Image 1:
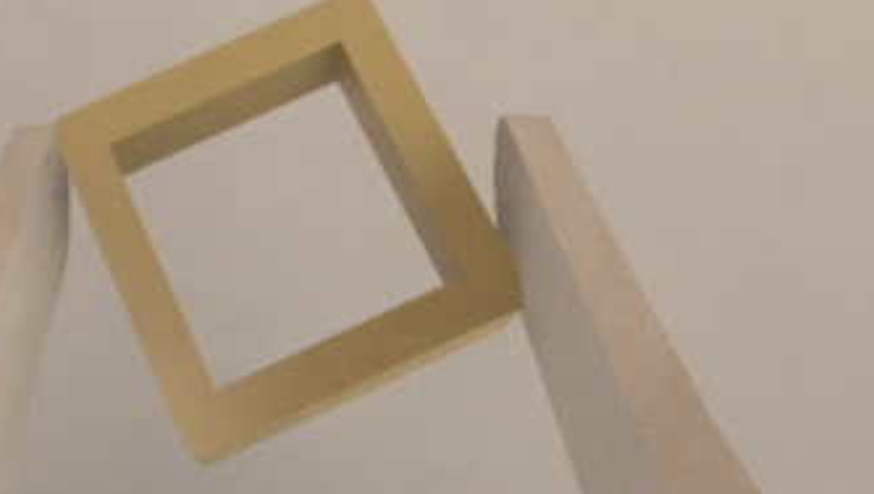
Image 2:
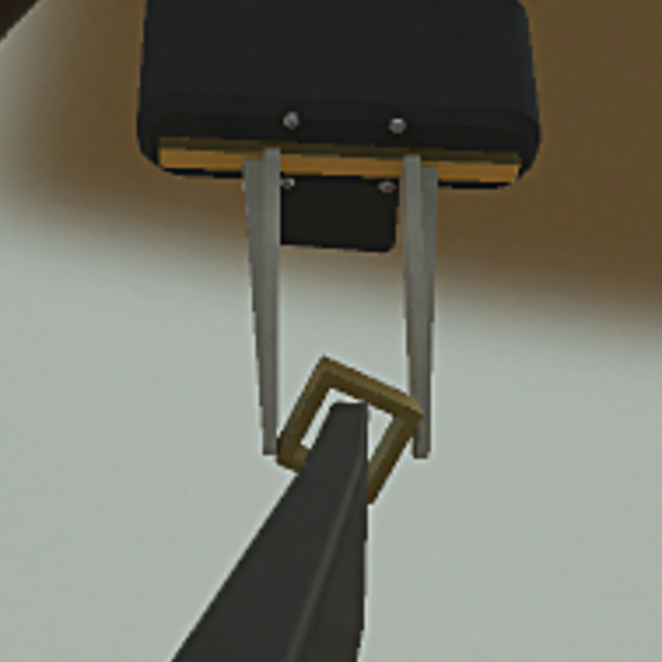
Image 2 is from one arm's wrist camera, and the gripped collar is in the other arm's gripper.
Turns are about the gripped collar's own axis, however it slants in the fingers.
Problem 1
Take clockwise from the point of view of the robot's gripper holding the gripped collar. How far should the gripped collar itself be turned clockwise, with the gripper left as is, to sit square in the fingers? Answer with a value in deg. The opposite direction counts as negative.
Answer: 23.7
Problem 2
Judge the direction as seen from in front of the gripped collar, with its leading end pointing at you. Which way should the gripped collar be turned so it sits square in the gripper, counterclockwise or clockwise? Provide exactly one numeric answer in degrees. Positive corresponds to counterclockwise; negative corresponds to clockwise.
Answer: 23.7
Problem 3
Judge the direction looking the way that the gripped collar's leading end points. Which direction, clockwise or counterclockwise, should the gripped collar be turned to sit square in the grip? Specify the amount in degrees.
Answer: clockwise, 23.7°
